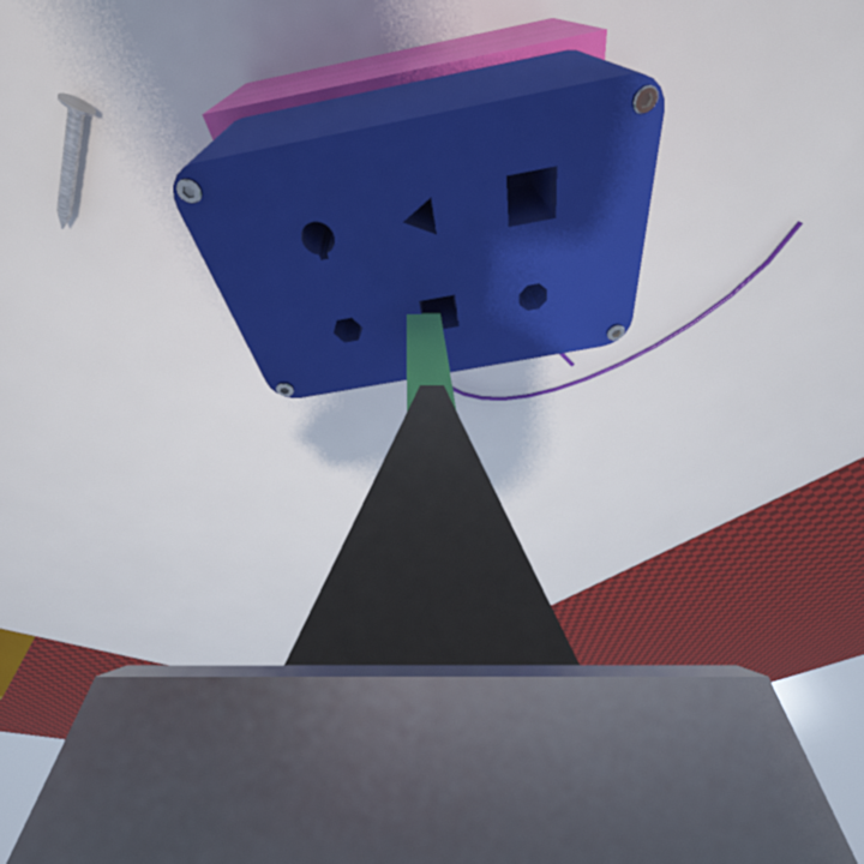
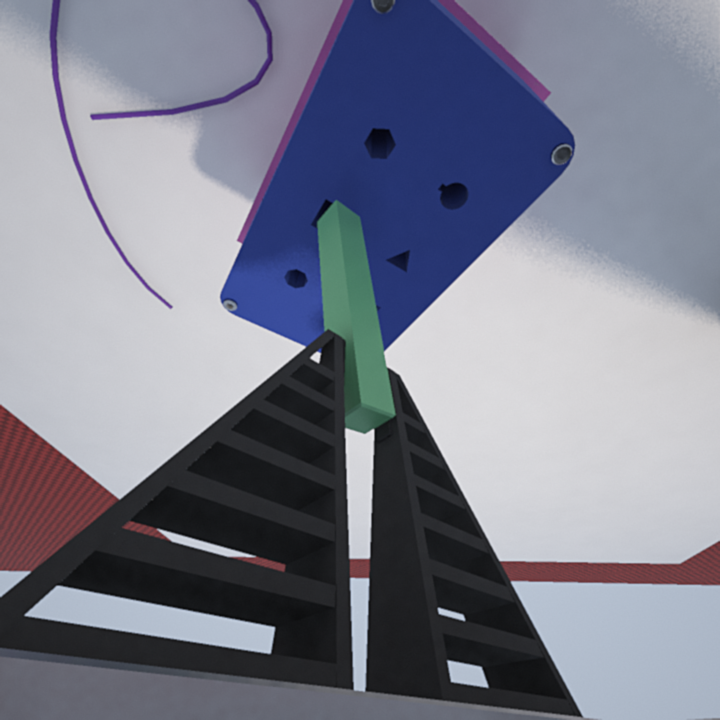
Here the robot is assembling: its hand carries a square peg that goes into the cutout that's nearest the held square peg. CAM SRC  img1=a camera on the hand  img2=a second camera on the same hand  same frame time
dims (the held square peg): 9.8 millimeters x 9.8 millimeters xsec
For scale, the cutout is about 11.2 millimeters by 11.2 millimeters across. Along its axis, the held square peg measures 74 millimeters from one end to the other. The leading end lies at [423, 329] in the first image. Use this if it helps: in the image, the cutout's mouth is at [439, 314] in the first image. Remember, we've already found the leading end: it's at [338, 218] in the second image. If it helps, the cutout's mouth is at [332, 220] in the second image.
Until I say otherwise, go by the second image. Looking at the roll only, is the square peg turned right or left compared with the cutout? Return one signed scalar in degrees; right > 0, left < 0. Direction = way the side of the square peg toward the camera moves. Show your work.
Across its leading end, its midline runs from [330, 227] to [347, 208]
Matched to the cutout, that would run from [331, 228] to [345, 207]
So it's rolled about 9° right
=> 9
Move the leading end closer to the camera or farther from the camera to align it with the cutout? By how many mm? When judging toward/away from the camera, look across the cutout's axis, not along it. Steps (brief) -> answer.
The second image: leading end at [338, 218], cutout at [332, 220]
The first image: leading end at [423, 329], cutout at [439, 314]
Let g be the gap along the axis, d the offset away from the second image's camera, and s the offset to the right in the second image
s ≈ 1.9 mm
In the second image it looks -1.0 mm out along the axis: 0.48 g + 0.88 d - 0.01 s = -1.0
In the first image it looks 3.6 mm out along the axis: 0.5 g - 0.32 d - 0.81 s = 3.6
Solving: g = 7.1 mm, d = -5.0 mm
=> 5.0 mm farther
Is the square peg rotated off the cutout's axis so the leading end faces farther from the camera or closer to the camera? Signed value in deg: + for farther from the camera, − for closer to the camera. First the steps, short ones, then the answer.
Leading end at [338, 218]
50 mm back along its center line: [352, 334]
If it were straight, that would be at [323, 322]
The difference has a component of 9.6 px farther from the camera
At about 3.01 px/mm, that's 9.6 / 3.01 = 3.2 mm
Its back end leans asin(3.2 / 50) = 4° that way, so its leading end points closer to the camera
=> -4
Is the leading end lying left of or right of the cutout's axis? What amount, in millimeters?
1.9 mm right
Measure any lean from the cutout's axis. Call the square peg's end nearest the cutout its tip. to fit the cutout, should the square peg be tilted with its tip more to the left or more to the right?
right
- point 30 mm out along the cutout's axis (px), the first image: [448, 371]
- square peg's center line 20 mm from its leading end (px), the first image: [426, 357]
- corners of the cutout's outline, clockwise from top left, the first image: [418, 301], [455, 294], [459, 326], [424, 332]
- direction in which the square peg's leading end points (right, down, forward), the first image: [-0.04, -0.56, 0.83]
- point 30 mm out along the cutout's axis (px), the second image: [323, 271]
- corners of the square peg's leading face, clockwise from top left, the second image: [336, 200], [357, 216], [340, 234], [319, 220]
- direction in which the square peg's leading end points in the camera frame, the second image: [-0.10, -0.79, 0.60]
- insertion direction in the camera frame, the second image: [0.04, -0.74, 0.68]
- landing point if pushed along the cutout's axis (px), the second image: [340, 208]
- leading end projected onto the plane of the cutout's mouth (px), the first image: [422, 317]
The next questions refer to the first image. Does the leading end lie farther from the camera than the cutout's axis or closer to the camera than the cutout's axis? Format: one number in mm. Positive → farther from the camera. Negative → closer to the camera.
0.2
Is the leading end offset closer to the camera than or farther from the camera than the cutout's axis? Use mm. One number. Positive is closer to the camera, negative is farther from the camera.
-0.2
